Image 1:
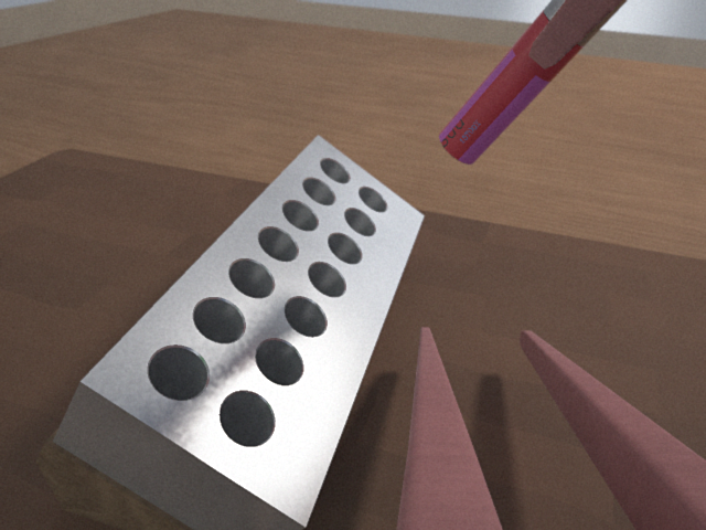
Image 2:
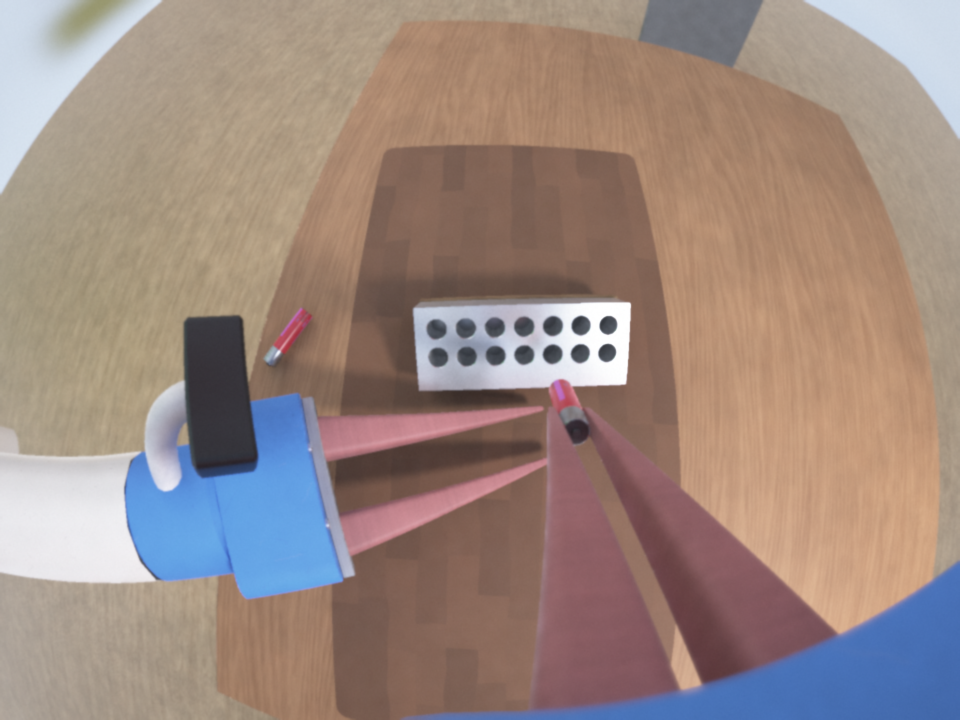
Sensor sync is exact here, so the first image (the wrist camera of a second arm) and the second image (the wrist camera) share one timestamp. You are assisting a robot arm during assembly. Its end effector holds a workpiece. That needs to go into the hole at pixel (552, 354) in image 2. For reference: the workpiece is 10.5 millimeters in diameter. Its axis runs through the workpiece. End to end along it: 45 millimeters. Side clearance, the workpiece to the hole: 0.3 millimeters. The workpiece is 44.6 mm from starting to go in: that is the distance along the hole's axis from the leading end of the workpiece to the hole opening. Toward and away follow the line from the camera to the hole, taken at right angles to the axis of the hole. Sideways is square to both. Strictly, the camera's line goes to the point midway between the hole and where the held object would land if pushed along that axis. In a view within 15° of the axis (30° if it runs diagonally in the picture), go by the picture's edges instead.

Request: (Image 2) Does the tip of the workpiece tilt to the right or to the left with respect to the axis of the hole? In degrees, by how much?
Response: 3° right
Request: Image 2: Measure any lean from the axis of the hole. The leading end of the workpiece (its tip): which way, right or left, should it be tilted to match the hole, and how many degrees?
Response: Left, 3°
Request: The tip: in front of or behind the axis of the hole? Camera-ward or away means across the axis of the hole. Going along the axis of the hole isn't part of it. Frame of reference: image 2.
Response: Behind
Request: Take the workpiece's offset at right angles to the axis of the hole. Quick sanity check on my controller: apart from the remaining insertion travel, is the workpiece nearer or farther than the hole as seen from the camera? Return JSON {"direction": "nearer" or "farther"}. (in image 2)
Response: {"direction": "farther"}
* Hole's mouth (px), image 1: (345,248)
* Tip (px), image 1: (456,148)
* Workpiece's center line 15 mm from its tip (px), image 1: (501,98)
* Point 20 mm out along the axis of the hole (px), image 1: (384,201)
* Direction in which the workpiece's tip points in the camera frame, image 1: [-0.52, 0.57, 0.64]
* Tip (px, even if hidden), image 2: (560,389)
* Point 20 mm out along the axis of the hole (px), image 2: (559,364)
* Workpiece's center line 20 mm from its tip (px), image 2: (566,406)
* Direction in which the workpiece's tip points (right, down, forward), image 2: [0.06, -0.27, 0.96]
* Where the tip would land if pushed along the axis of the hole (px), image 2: (545,362)
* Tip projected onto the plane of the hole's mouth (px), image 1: (354,264)
